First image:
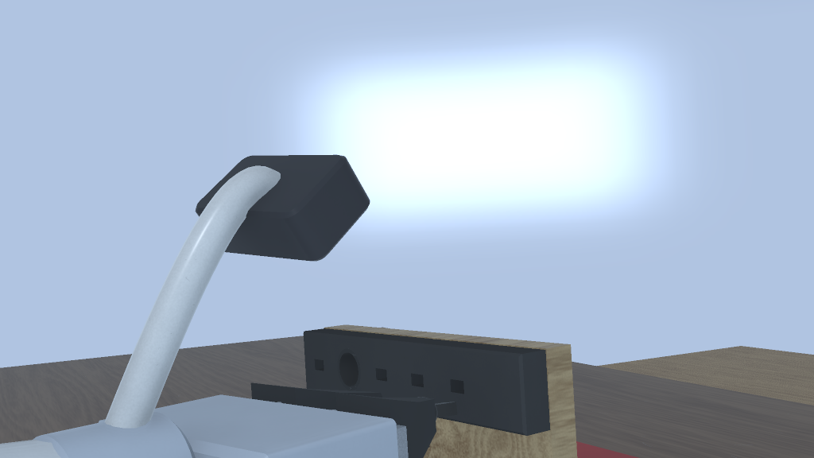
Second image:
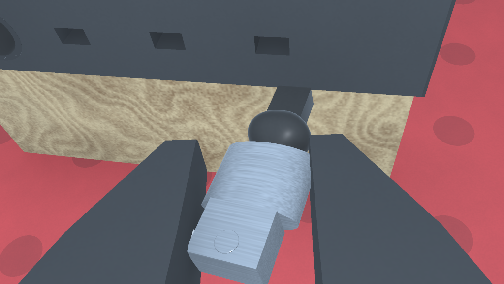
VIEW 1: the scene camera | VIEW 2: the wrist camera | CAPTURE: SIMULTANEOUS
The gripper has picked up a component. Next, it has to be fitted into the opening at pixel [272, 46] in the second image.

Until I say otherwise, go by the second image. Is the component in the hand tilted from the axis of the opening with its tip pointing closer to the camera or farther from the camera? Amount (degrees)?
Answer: Closer, 1 deg
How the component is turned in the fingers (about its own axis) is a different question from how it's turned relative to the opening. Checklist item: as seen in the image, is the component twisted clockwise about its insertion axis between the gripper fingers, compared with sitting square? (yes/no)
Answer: No
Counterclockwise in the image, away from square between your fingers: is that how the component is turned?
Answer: Yes
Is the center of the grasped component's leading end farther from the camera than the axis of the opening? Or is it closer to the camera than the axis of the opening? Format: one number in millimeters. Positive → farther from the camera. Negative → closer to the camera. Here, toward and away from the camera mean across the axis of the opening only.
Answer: 6
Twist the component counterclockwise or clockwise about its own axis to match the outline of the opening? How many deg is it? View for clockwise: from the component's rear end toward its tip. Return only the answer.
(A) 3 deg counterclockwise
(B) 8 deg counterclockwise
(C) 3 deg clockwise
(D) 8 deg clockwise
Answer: D
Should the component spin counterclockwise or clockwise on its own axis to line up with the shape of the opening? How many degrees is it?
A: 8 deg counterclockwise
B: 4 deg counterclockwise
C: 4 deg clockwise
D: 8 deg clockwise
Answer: D
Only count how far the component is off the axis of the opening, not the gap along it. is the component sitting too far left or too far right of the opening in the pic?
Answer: too far right
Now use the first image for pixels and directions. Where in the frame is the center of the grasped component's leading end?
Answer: (452, 408)
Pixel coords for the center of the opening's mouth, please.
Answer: (457, 386)
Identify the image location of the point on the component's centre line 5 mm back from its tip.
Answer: (442, 409)
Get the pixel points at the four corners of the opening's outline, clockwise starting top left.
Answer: (450, 379), (463, 381), (464, 394), (450, 391)
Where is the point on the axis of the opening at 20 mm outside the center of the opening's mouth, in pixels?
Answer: (422, 393)
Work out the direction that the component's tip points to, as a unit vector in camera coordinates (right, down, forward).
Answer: [0.89, -0.04, 0.46]
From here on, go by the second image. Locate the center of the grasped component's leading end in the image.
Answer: (296, 93)
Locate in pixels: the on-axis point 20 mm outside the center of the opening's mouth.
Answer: (259, 99)
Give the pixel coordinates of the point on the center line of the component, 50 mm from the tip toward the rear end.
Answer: (227, 265)
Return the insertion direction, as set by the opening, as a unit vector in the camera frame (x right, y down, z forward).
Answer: [0.18, -0.78, 0.60]
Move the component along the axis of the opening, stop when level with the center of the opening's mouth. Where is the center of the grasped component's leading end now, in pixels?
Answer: (300, 68)
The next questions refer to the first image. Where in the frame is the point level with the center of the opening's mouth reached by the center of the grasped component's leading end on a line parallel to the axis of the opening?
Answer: (469, 404)
